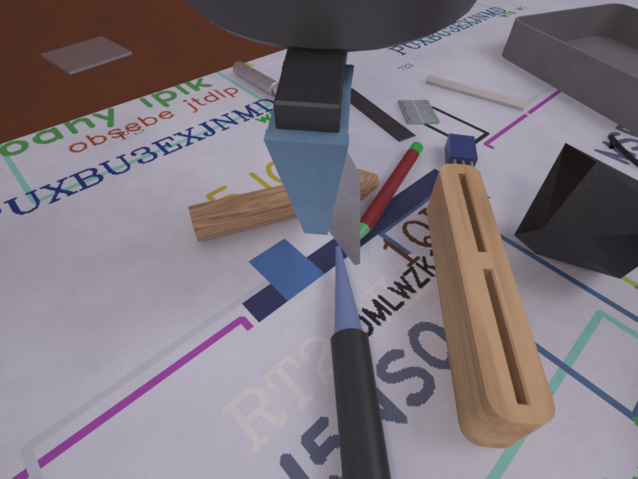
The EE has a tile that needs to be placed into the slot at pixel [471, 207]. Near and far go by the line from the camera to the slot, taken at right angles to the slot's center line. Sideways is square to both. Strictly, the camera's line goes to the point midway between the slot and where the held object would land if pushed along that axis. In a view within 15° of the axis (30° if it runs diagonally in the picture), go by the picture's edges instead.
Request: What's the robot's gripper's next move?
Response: Swing the tile's rear end 26° right and 13° to the far side, pivoting on its leading end. Shift the tile 47 mm right and 28 mm to the far side. Then push it straight in.
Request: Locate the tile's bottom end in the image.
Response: (357, 215)
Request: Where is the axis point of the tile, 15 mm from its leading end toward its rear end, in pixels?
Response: (343, 193)
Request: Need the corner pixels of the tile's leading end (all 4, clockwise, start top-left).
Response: (355, 176), (360, 174), (360, 264), (354, 265)
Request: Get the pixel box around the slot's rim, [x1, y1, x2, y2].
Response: [458, 172, 486, 251]
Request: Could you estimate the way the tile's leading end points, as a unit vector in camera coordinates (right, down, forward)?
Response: [0.46, 0.57, 0.68]
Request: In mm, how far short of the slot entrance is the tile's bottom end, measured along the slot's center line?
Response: 3 mm
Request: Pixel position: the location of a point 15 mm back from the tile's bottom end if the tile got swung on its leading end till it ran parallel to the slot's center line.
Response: (361, 189)
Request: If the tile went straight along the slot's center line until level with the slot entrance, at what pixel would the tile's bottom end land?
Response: (357, 220)
